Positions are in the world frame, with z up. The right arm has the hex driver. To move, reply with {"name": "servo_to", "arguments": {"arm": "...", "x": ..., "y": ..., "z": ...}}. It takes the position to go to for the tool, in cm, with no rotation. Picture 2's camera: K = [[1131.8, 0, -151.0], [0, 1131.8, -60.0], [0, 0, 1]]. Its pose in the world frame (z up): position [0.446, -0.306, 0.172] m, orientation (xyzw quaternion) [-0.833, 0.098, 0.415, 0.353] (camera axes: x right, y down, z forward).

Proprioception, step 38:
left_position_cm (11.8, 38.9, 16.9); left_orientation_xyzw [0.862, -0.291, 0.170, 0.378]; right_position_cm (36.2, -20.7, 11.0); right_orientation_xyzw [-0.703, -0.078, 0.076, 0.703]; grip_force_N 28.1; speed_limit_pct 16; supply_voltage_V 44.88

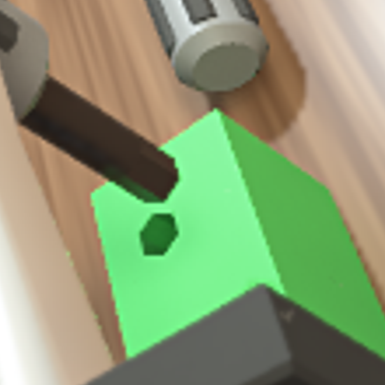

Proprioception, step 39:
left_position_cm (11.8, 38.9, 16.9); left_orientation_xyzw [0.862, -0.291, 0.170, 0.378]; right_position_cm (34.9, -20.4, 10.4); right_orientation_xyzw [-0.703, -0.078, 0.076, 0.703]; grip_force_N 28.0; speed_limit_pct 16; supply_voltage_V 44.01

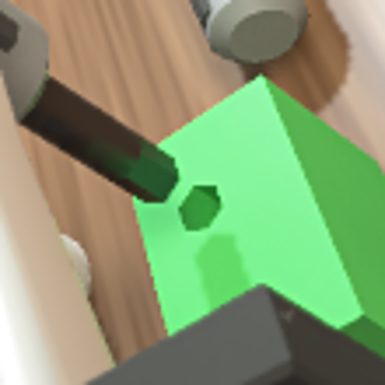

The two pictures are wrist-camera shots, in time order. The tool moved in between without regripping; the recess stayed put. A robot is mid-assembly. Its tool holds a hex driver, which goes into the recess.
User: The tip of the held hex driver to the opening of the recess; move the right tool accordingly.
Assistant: {"name": "servo_to", "arguments": {"arm": "right", "x": 34.9, "y": -20.4, "z": 9.4}}

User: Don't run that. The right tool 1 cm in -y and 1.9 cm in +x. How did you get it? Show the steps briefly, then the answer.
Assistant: Now at (34.9, -20.4, 10.4)
Move by (1.9, -1.0, 0.0)
x: 34.9 + 1.9 = 36.8
y: -20.4 - 1.0 = -21.4
z: 10.4 + 0.0 = 10.4
So: {"name": "servo_to", "arguments": {"arm": "right", "x": 36.8, "y": -21.4, "z": 10.4}}
